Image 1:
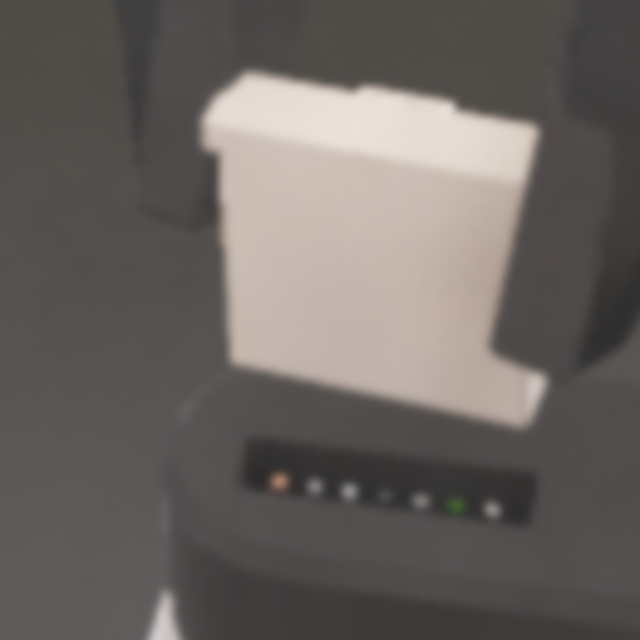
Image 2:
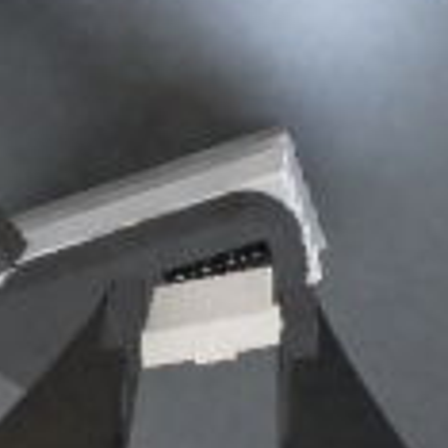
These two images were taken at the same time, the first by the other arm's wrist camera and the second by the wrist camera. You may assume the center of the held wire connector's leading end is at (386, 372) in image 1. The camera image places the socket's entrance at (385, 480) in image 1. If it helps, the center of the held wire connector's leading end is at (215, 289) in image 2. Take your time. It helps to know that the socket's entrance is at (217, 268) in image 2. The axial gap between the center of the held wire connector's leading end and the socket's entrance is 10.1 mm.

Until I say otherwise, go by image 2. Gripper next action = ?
Twist the held wire connector 8.1 deg anticlockwise, as seen from its back end. Then guide it straight in.
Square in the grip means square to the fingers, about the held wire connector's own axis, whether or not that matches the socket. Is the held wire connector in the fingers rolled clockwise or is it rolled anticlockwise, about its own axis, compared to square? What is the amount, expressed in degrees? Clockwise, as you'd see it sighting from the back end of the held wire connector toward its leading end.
14.5 deg anticlockwise
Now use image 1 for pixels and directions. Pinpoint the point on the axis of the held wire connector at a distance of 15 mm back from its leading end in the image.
(387, 195)
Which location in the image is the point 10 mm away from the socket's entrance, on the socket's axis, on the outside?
(386, 374)
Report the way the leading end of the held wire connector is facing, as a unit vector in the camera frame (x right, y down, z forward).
[0.04, 0.73, 0.68]
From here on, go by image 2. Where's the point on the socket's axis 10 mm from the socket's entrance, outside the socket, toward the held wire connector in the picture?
(215, 288)
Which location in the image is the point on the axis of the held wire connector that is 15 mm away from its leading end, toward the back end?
(212, 324)
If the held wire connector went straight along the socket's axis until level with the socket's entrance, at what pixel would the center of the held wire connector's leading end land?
(217, 269)
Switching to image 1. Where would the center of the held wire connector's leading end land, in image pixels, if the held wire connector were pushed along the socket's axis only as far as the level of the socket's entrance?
(385, 479)
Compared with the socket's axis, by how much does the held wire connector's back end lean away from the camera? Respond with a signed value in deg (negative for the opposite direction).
0.1
